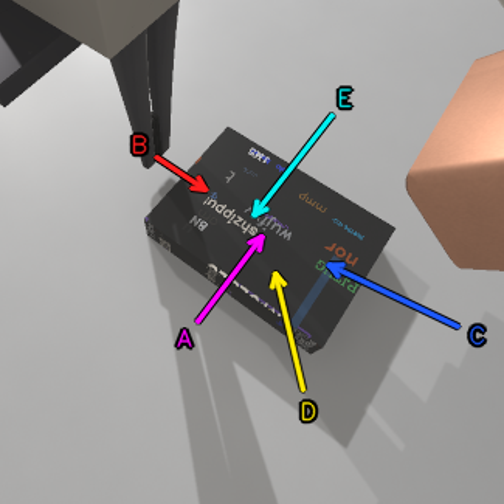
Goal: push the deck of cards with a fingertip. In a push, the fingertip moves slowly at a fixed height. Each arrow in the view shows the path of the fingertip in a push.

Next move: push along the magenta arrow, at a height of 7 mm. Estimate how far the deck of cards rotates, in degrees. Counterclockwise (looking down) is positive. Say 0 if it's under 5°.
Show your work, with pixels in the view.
The push goes from (197, 321) to (261, 236).
In the view, it goes mostly up.
The center of mass is at (266, 231).
The push's line passes through the center of mass.
Pushing up, through the center of mass, slides it with almost no turn.
Answer: 0
